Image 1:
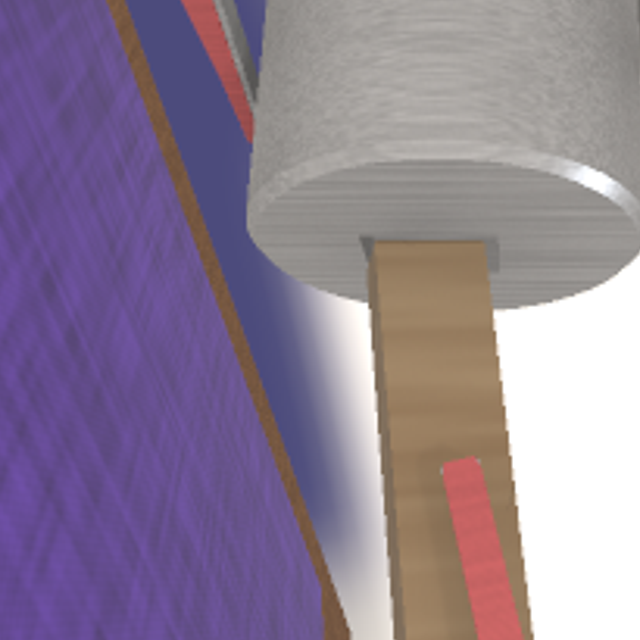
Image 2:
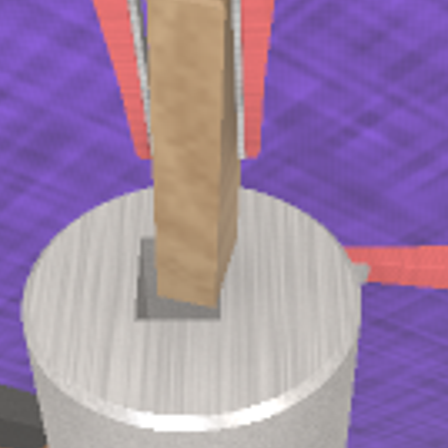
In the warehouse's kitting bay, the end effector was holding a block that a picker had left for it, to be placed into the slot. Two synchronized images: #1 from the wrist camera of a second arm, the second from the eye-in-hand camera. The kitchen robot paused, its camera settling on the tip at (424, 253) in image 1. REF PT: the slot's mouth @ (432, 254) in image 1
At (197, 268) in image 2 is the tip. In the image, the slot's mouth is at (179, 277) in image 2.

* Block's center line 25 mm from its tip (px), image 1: (439, 412)
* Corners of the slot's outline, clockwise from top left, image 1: (358, 234), (498, 234), (499, 272), (370, 272)
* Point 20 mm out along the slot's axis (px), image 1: (428, 380)
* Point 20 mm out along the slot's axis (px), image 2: (174, 194)
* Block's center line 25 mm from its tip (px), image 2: (199, 175)
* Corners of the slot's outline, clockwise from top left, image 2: (141, 237), (220, 237), (219, 319), (134, 320)
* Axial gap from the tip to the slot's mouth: 1.2 mm
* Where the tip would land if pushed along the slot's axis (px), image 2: (198, 273)
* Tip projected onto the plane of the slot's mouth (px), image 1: (424, 245)
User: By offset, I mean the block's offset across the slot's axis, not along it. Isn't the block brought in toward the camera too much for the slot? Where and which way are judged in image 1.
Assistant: Yes
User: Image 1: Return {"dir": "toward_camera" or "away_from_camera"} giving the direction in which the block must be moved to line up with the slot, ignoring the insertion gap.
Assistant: {"dir": "away_from_camera"}
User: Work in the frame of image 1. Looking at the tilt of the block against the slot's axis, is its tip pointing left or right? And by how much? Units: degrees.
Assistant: Left, 7 degrees
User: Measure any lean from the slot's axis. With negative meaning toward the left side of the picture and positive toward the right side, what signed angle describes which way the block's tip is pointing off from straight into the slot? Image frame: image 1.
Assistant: -7°
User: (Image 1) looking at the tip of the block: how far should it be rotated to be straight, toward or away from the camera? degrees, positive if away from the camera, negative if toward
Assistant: -3°
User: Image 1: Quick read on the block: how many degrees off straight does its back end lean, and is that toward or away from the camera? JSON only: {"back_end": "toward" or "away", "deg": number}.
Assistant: {"back_end": "toward", "deg": 3}
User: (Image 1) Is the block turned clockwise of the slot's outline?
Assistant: Yes.
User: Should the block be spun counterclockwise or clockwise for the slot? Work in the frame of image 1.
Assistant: Counterclockwise
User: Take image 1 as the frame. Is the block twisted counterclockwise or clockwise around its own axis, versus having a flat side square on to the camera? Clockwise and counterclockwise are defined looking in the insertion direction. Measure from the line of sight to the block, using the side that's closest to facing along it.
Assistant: Clockwise
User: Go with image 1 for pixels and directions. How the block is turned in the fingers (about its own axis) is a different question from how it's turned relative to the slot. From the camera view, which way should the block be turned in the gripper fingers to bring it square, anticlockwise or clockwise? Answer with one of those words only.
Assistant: anticlockwise
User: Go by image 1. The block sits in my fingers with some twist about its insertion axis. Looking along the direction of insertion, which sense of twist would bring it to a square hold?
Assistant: Counterclockwise
